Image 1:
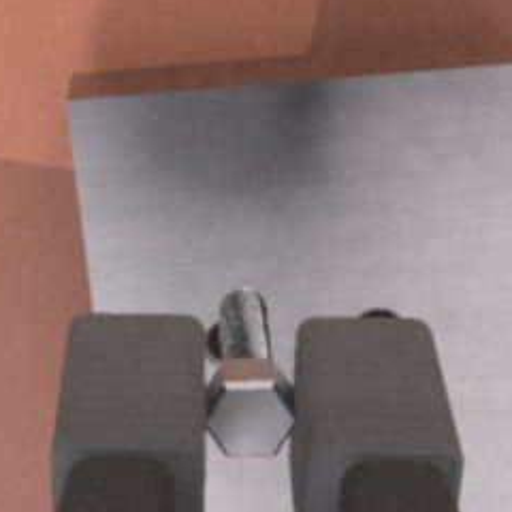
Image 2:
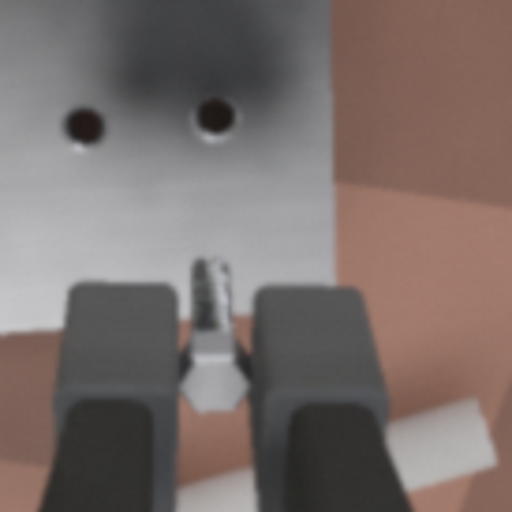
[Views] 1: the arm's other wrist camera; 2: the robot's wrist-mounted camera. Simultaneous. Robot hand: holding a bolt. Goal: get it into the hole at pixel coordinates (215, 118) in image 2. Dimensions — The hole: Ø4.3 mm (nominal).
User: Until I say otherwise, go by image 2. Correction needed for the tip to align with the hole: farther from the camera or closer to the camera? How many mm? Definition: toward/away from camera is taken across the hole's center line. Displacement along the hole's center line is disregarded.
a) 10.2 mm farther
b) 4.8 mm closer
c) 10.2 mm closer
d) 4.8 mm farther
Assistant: c
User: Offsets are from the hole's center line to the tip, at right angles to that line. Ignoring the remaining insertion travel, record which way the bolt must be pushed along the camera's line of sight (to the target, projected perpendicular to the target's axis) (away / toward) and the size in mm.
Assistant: Toward, 10.2 mm
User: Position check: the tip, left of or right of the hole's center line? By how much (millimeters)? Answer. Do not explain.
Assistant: 1.5 mm left
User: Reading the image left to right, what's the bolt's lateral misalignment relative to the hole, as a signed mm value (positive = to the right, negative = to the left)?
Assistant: -1.5 mm
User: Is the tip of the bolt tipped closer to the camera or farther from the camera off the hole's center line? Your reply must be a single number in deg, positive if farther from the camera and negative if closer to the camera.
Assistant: -1
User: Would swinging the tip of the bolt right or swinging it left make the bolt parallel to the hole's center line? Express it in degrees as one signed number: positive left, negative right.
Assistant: 0
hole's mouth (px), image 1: [229, 344]
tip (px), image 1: [243, 308]
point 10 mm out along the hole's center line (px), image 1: [231, 398]
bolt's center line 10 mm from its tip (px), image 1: [246, 364]
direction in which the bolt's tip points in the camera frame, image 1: [-0.01, -0.46, 0.89]
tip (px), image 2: [209, 270]
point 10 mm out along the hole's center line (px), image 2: [218, 163]
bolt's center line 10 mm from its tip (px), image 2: [212, 328]
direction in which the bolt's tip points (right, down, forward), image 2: [0.00, -0.57, 0.82]
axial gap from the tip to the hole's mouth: 13.1 mm
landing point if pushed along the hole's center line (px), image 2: [206, 205]
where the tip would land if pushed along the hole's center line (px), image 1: [239, 243]
